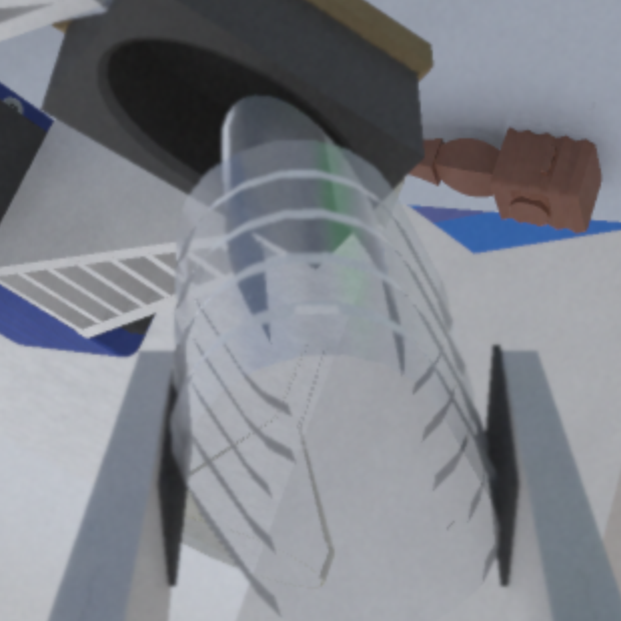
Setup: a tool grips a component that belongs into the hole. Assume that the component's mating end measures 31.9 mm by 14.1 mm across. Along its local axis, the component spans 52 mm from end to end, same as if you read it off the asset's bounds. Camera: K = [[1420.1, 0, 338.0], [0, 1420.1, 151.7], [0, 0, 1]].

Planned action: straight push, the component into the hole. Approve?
Not yet. Tilt the component's back end 4.6° left and 7.0° to the far side, pivoting on its tip. Roll it 27.9° counterclockwise, as seen from its back end. Shift the component 8.7 mm left and 7.8 mm to the near side. Then guide it straight in.
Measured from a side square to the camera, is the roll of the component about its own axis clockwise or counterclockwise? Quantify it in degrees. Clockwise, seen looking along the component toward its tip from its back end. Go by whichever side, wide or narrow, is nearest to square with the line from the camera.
19.5° counterclockwise
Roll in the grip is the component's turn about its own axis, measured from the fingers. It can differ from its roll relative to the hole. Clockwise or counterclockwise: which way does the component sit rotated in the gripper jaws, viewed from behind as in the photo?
Counterclockwise
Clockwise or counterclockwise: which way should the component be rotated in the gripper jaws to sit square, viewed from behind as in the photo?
Clockwise
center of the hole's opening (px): (234, 133)
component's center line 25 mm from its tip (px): (321, 323)
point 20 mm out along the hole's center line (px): (222, 241)
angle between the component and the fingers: 8.4°
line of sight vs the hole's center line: 34.2°
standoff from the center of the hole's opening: 1.5 mm
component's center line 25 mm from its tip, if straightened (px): (300, 346)
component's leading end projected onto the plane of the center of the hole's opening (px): (305, 193)
